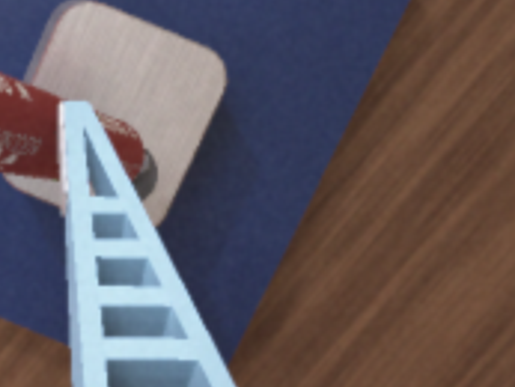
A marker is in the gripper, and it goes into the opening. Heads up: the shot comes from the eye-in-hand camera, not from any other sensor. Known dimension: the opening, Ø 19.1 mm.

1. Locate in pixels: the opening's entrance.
(123, 174)

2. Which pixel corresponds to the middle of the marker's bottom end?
(149, 165)

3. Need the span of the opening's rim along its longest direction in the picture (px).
68 px

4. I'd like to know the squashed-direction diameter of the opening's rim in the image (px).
65 px

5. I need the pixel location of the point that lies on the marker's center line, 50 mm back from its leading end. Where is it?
(85, 147)

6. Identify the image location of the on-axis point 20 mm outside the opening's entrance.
(134, 191)

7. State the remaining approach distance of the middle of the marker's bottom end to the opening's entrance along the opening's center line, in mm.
Unclear from nearly end-on: about 7 to 34 mm. A side view would settle it.

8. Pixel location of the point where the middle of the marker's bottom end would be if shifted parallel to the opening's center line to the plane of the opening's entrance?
(141, 156)

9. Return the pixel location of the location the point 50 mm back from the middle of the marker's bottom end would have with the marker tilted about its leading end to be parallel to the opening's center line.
(188, 213)

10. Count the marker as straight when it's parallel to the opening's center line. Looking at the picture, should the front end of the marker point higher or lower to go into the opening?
higher

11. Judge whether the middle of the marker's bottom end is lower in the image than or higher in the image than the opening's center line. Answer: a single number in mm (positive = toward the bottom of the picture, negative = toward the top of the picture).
-5.3

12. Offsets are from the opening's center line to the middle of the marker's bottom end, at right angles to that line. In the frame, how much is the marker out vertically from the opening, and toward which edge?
5.3 mm, toward the top edge
